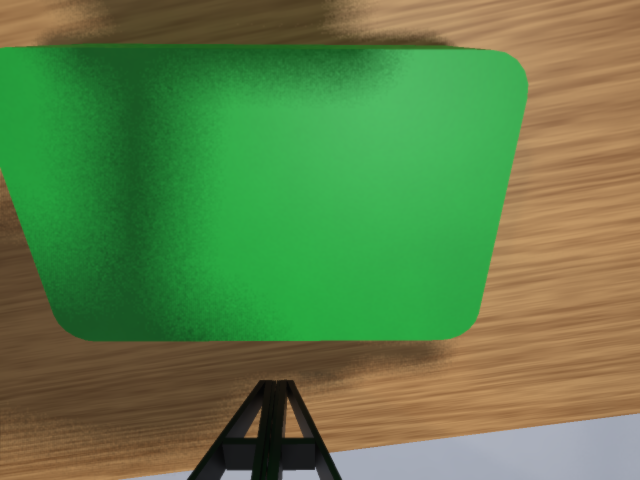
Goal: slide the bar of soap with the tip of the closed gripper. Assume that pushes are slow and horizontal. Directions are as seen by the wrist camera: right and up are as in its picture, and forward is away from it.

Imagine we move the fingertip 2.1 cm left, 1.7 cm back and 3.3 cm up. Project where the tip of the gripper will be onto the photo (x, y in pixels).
(180, 273)

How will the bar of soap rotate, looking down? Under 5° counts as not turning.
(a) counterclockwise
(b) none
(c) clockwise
c
